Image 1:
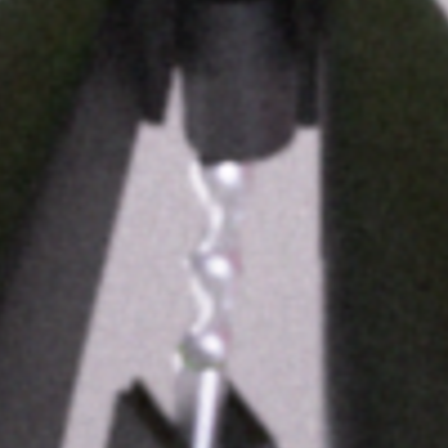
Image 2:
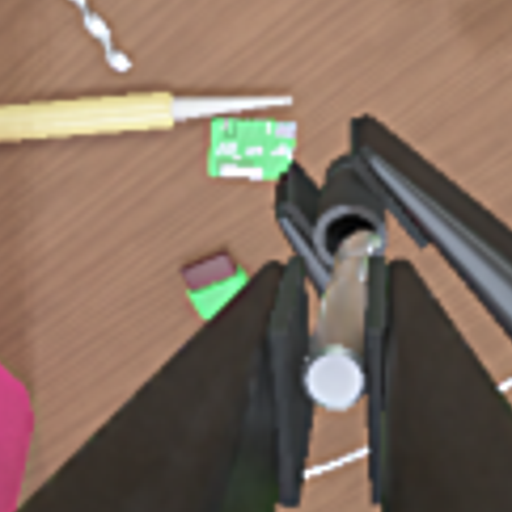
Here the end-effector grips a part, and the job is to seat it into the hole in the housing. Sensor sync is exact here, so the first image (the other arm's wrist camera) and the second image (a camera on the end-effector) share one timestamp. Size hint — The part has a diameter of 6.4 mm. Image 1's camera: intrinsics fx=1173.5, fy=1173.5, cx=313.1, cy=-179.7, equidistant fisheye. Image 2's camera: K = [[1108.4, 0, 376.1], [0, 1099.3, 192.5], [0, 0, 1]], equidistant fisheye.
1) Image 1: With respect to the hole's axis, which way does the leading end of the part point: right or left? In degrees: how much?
Right, 6°
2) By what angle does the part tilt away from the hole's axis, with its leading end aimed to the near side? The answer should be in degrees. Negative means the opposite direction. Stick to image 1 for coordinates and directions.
11
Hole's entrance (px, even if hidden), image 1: [240, 129]
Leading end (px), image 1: [225, 155]
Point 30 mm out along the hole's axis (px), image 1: [249, 336]
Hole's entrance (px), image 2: [350, 238]
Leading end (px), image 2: [361, 244]
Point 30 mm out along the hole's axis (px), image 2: [341, 329]
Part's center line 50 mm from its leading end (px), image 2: [344, 332]
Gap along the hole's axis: 2.6 mm
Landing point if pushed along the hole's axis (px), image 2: [361, 237]
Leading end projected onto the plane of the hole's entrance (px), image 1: [224, 134]
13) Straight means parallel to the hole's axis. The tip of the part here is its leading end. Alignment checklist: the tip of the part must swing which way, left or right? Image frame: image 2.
left
